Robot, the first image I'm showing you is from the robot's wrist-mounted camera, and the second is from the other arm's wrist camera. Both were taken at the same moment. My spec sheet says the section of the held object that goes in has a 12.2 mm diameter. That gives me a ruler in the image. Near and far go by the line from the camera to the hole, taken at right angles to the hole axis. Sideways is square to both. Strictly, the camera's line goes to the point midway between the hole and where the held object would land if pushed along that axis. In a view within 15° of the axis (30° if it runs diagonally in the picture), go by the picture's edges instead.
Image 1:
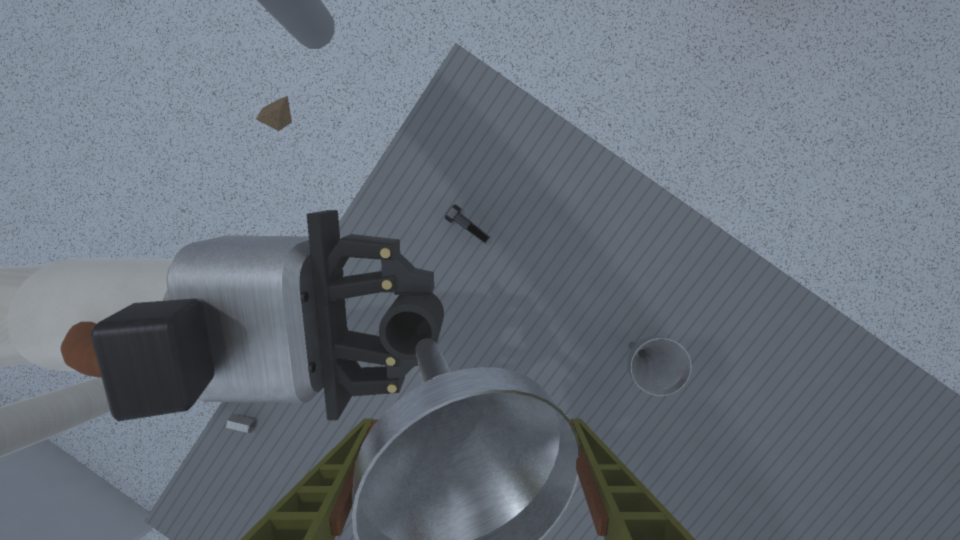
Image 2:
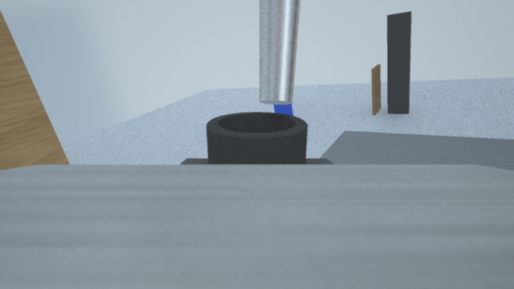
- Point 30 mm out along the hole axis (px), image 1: (393, 366)
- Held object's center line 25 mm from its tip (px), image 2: (279, 16)
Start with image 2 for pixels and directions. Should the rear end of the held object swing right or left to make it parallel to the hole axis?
Left
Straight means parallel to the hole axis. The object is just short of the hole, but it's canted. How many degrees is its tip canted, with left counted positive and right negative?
+2°
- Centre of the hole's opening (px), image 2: (256, 122)
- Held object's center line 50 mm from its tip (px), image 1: (452, 422)
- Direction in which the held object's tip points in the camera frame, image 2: [-0.04, 1.00, 0.02]
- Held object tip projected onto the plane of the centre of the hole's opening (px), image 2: (275, 115)
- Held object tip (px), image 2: (275, 102)
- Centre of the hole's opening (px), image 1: (408, 333)
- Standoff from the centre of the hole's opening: 0.004 m
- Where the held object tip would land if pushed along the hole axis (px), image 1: (427, 344)
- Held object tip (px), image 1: (426, 348)
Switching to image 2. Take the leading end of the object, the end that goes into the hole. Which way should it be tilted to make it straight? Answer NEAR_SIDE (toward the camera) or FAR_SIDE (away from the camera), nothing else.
FAR_SIDE
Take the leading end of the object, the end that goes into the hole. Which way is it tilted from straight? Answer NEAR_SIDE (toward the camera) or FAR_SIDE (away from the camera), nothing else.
NEAR_SIDE
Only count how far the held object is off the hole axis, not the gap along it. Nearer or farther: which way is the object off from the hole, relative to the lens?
Farther
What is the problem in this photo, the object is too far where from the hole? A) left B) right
B
